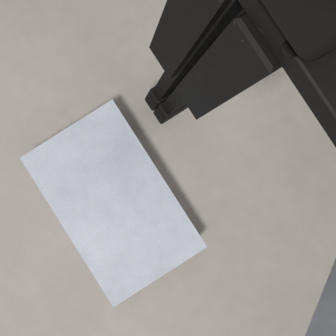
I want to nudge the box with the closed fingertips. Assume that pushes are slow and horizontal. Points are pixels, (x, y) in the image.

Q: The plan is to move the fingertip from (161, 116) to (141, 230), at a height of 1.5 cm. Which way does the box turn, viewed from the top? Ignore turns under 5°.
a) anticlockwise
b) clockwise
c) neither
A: b
